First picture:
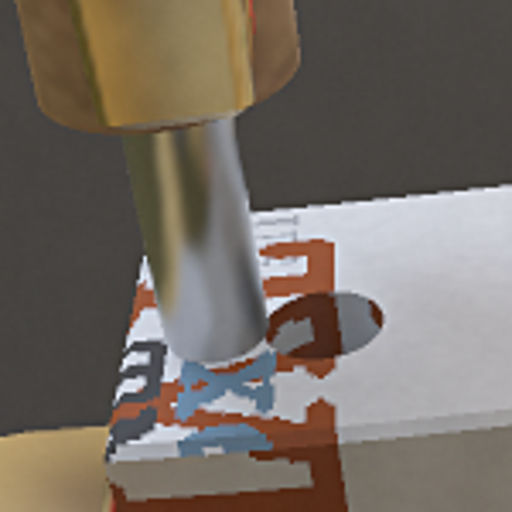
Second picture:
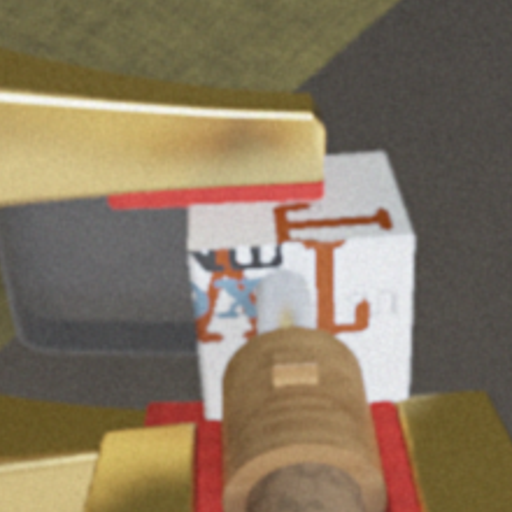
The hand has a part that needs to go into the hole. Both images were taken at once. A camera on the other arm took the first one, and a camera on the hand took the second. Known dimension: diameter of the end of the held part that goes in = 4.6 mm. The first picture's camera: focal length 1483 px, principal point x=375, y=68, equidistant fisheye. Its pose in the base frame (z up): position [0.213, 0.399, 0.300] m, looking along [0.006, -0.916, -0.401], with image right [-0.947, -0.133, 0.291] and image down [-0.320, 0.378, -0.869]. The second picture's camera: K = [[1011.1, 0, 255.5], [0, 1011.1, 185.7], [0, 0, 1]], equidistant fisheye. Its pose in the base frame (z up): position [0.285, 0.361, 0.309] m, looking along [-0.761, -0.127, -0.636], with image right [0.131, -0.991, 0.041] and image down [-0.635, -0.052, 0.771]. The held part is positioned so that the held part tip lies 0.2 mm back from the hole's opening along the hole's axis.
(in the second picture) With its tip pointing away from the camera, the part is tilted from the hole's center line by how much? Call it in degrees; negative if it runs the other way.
0.2
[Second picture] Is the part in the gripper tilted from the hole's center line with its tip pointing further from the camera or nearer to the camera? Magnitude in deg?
Further, 0.2°
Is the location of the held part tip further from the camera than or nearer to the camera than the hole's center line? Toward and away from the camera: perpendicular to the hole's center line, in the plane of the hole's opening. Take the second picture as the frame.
Nearer
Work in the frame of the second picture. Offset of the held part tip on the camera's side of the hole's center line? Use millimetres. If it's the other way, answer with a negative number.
5
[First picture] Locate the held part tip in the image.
x=217, y=333
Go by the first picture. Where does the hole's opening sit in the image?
x=323, y=324
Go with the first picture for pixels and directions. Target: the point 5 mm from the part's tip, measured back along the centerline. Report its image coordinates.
x=197, y=233
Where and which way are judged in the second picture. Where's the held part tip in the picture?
x=283, y=290
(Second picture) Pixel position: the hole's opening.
x=287, y=333
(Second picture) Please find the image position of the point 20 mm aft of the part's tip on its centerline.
x=299, y=455
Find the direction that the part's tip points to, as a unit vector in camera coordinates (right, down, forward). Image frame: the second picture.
[-0.03, -0.46, 0.89]
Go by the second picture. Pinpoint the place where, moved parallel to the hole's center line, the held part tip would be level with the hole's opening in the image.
x=282, y=289
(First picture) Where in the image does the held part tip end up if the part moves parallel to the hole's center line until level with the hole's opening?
x=217, y=336
